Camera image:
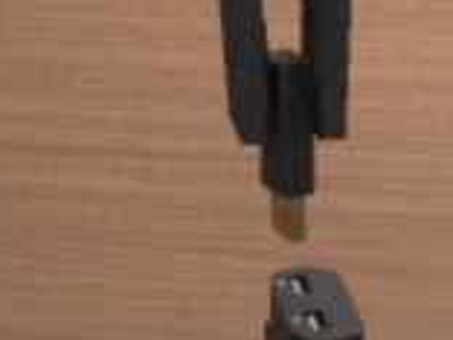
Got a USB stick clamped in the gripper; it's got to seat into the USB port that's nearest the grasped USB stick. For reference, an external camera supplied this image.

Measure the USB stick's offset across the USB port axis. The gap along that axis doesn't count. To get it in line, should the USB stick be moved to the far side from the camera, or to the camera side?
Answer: To the camera side, 3.4 mm.
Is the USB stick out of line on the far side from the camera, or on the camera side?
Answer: On the far side from the camera, 3.4 mm.
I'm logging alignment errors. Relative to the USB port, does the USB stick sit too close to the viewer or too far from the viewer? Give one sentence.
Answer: It sits too far from the viewer.
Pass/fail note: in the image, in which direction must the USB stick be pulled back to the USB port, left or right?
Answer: Right
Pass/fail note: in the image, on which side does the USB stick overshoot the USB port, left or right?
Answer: Left
